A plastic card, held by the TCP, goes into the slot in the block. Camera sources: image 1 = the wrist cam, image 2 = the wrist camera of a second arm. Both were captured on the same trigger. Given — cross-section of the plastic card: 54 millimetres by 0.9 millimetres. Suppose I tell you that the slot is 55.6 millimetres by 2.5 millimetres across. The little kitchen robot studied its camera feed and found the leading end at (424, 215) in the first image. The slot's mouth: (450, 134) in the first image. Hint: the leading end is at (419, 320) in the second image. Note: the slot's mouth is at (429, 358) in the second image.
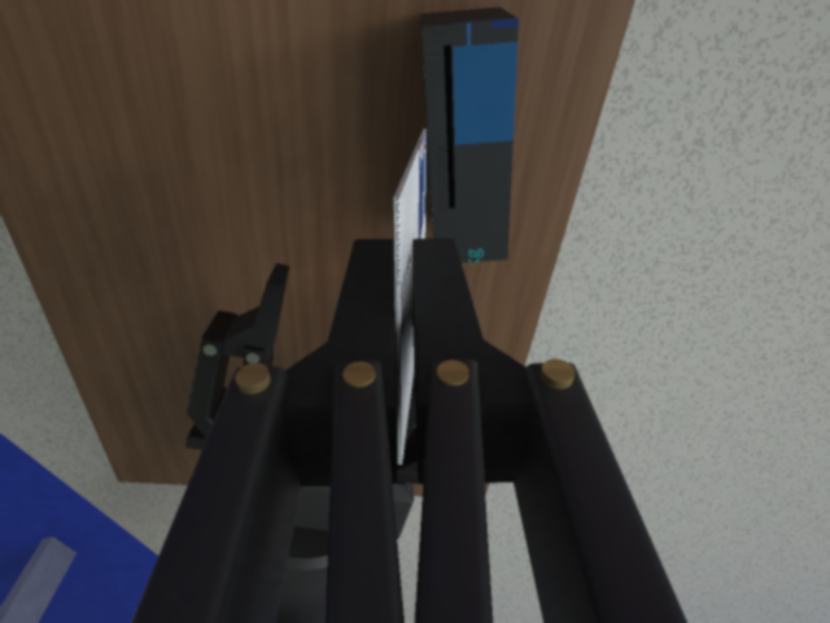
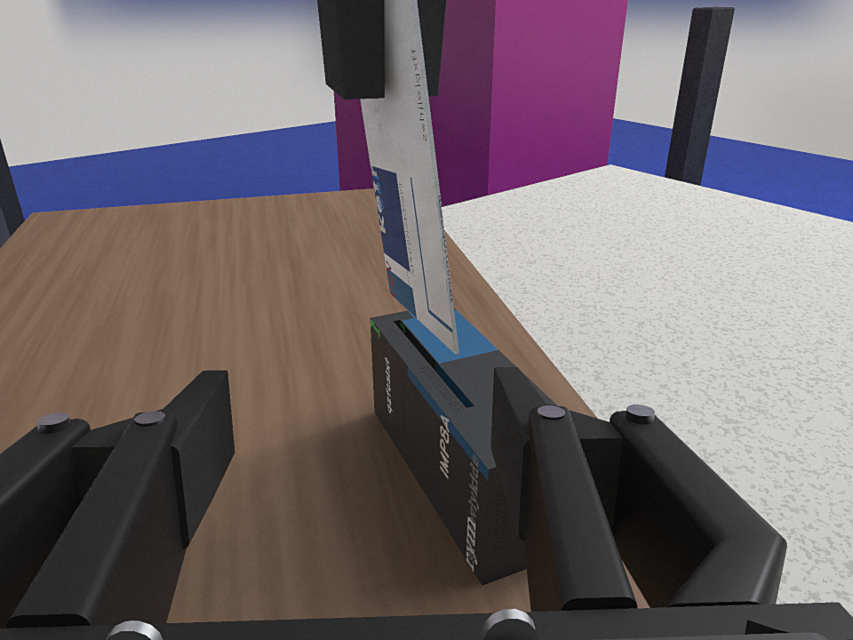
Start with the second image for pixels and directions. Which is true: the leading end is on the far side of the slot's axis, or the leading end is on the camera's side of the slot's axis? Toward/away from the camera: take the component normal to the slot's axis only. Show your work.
The second image: leading end at (419, 320), slot at (429, 358)
The first image: leading end at (424, 215), slot at (450, 134)
Let g be the gap along the axis, d the offset away from the second image's camera, and s the offset to the right in the second image
s ≈ -2.7 mm
In the second image it looks 10.1 mm out along the axis: 0.86 g + 0.51 d = 10.1
In the first image it looks 22.5 mm out along the axis: 0.29 g - 0.8 d + 0.53 s = 22.5
Solving: g = 24.3 mm, d = -21.1 mm
Answer: camera's side

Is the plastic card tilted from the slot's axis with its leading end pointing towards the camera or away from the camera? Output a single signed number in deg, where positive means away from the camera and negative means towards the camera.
-8

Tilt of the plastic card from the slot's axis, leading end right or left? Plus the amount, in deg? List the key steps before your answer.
Leading end at (419, 320)
50 mm back along its center line: (392, 121)
If it were straight, that would be at (418, 123)
The difference has a component of 27.0 px left
At about 4.34 px/mm, that's 27.0 / 4.34 = 6.2 mm
Its rear end leans asin(6.2 / 50) = 7° that way, so its leading end points right
Answer: 7° right

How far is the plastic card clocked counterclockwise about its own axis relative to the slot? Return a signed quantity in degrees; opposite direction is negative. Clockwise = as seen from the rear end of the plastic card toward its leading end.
-4
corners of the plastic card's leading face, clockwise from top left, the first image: (423, 133), (426, 133), (424, 285), (421, 285)
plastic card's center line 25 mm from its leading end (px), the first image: (419, 239)
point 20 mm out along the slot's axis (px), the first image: (454, 153)
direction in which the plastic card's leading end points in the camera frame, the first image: [0.07, -0.45, 0.89]
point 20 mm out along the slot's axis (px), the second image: (429, 300)
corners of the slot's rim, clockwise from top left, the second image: (393, 321), (400, 319), (474, 406), (466, 408)
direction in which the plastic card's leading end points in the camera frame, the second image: [0.13, 0.93, 0.34]
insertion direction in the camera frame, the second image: [0.00, 0.89, 0.46]
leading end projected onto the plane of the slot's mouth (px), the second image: (420, 397)
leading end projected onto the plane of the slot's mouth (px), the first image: (422, 186)
